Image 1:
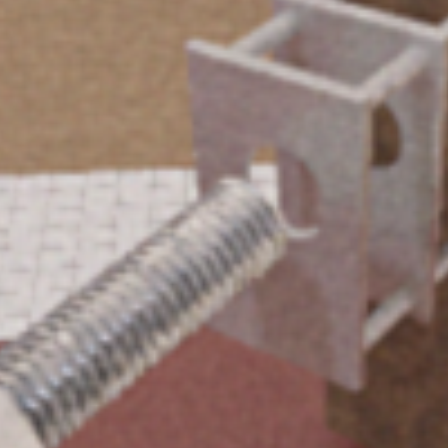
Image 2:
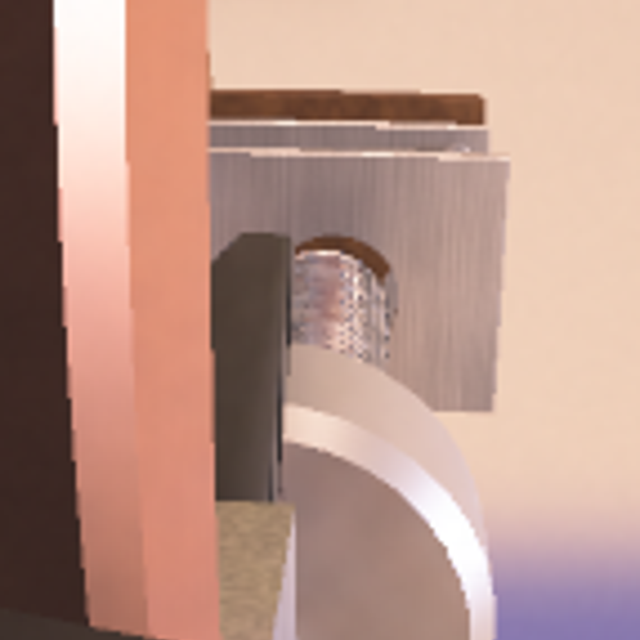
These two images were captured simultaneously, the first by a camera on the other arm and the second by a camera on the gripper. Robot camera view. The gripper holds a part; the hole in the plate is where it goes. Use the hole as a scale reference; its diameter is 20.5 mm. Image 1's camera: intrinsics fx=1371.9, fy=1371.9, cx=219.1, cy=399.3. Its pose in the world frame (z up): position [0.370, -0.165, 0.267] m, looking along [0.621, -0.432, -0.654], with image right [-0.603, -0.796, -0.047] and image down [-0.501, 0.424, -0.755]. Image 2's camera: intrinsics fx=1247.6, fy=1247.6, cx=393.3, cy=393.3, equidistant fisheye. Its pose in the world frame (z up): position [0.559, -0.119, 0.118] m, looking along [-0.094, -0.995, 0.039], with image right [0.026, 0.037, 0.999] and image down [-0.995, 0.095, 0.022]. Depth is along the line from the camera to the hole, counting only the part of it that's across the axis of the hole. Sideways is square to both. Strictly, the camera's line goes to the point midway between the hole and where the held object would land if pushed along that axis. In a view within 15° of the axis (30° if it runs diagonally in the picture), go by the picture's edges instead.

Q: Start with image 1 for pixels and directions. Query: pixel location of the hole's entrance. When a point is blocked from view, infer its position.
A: (282, 192)
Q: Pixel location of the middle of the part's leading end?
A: (249, 221)
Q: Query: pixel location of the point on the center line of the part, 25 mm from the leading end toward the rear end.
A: (168, 285)
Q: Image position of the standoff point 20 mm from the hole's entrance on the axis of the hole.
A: (223, 239)
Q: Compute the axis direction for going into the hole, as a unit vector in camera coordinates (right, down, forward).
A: [0.60, -0.54, 0.58]
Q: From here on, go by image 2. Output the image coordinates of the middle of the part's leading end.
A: (322, 313)
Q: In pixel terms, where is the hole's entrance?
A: (333, 299)
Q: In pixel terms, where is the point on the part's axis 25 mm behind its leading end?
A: (310, 366)
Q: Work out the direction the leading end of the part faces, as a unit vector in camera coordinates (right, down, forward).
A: [0.01, -0.33, 0.94]
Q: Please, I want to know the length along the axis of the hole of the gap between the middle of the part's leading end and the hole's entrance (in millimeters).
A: 10.2
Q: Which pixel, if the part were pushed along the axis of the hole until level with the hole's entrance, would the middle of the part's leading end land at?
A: (324, 293)
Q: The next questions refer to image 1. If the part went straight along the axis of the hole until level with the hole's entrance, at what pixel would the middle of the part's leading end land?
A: (279, 197)
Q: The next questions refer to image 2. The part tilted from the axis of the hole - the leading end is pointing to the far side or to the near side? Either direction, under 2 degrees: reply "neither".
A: neither
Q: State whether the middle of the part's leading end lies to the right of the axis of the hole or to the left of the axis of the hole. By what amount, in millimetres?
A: 1.5 mm left
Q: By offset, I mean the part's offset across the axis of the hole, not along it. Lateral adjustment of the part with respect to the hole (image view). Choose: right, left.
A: Right
